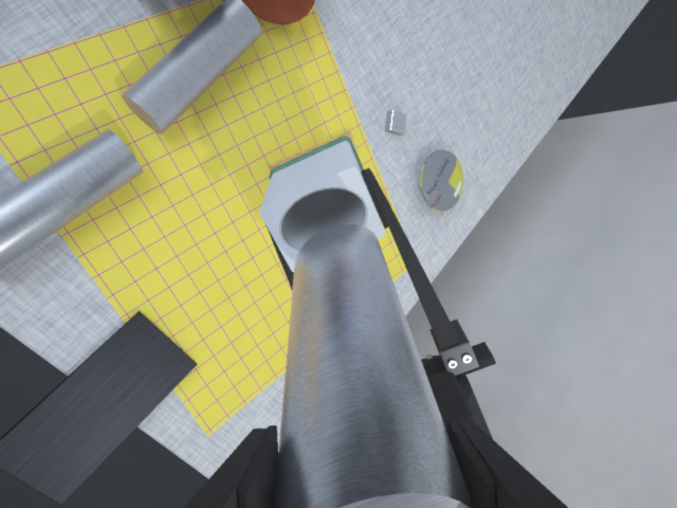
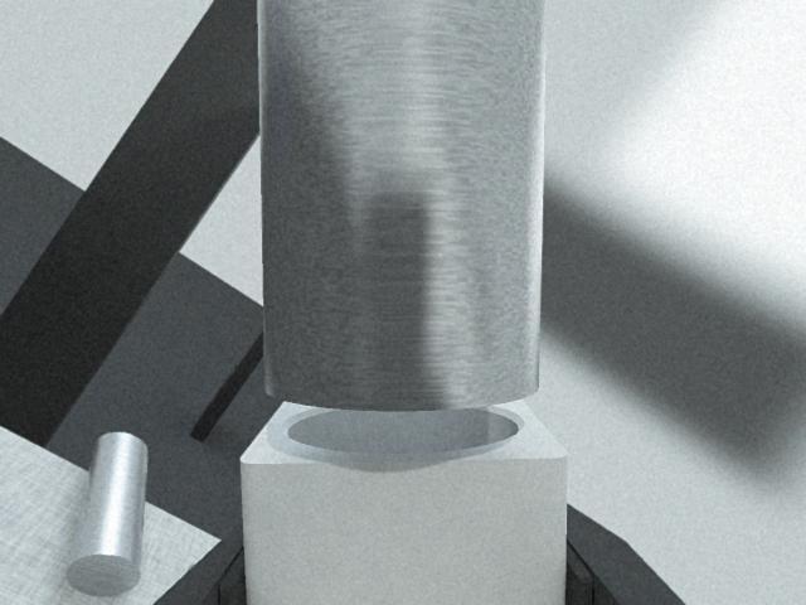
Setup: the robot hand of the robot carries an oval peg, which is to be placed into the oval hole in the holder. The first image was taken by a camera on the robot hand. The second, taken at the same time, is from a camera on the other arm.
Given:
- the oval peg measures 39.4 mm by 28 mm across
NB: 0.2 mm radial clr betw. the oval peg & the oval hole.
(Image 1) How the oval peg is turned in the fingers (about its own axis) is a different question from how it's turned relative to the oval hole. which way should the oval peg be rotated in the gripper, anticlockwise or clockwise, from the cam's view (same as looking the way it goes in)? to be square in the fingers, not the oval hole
clockwise
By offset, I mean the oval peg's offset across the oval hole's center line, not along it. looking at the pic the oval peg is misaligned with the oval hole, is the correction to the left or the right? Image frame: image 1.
to the left
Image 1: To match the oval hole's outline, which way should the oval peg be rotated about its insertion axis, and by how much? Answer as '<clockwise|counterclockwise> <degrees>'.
clockwise 3
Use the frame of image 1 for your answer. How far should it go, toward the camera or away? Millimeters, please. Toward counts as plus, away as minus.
+12.9 mm
